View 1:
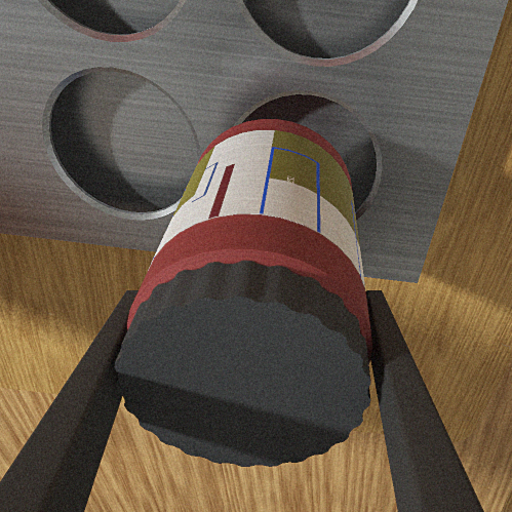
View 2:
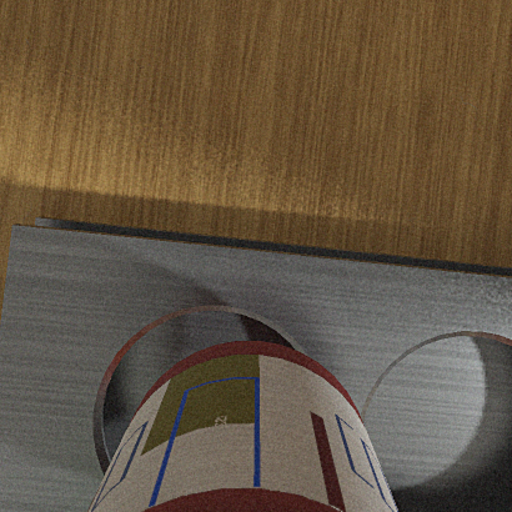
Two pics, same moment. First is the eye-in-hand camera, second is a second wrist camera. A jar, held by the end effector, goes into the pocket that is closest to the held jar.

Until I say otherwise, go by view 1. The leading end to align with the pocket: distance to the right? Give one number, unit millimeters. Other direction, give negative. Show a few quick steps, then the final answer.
Leading end at (272, 195), pocket at (301, 172)
Gap along the axis ≈ 21.3 mm
Pushed straight in, it lands at (277, 171)
Its miss has a component of 23.6 px to the left
Scale that way ≈ 2.4 px/mm
Offset = 23.6 / 2.4 = 9.8 mm
=> 9.8
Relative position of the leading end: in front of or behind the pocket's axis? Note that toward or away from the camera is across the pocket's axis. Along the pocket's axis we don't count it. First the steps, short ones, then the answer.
View 1: leading end at (272, 195), pocket at (301, 172)
View 2: leading end at (247, 459), pocket at (211, 421)
Let g be the gap along the axis, d the offset away from view 1's camera, and s the offset to the right in view 1
s ≈ -9.8 mm
In view 1 it looks 9.9 mm out along the axis: 0.42 g + 0.91 d + 0.05 s = 9.9
In view 2 it looks 7.8 mm out along the axis: 0.41 g - 0.91 d - 0.06 s = 7.8
Solving: g = 21.2 mm, d = 1.6 mm
=> Behind
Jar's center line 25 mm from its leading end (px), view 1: (267, 229)
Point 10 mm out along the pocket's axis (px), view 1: (300, 182)
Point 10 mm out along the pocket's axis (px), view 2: (209, 438)
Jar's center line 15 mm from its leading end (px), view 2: (246, 493)
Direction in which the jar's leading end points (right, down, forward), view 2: [-0.03, 0.01, 1.00]
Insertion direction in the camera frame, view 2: [-0.06, 0.00, 1.00]
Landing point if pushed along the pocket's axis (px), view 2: (246, 420)
